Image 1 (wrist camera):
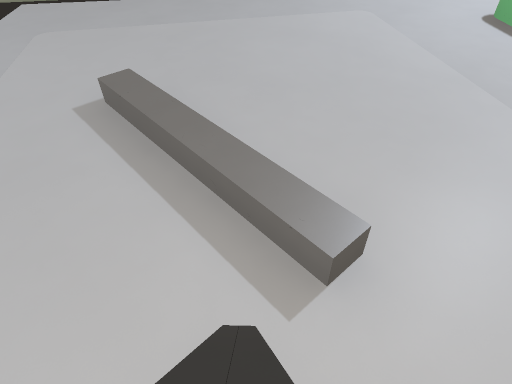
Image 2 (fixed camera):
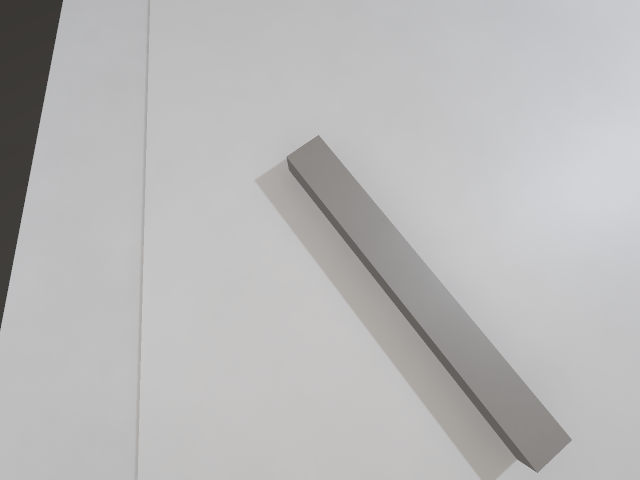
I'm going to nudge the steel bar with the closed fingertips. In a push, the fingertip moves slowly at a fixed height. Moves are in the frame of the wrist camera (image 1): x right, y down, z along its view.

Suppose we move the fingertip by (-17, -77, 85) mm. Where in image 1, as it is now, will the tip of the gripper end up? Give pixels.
(219, 152)

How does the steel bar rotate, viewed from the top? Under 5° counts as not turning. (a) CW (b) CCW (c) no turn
b
